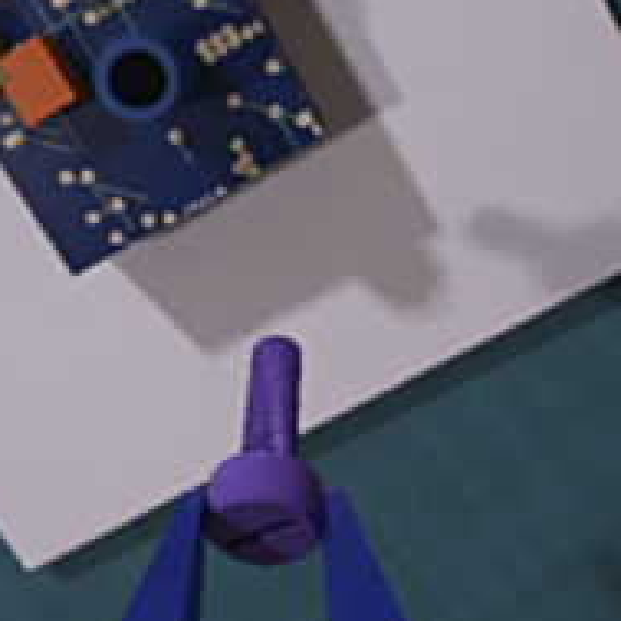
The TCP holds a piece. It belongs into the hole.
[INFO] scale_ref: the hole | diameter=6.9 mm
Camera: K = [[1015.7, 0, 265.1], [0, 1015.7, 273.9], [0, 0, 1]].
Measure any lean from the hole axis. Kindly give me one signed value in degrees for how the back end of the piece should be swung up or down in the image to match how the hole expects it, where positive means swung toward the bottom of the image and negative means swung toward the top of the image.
-23°
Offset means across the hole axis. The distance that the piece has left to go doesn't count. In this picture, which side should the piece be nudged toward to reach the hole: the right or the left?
It should be nudged toward the left.
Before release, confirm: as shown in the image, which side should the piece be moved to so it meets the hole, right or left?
Left
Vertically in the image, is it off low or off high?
Low
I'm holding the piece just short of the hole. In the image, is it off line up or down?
down
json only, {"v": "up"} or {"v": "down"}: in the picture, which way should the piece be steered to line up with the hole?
{"v": "up"}
